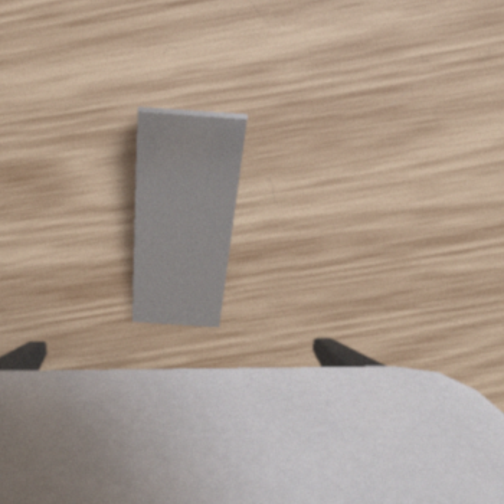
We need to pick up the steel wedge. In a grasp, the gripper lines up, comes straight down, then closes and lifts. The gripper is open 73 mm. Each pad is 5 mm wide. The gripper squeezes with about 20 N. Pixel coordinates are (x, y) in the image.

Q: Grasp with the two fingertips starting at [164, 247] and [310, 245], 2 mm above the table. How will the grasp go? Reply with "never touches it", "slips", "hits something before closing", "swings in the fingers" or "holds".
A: hits something before closing
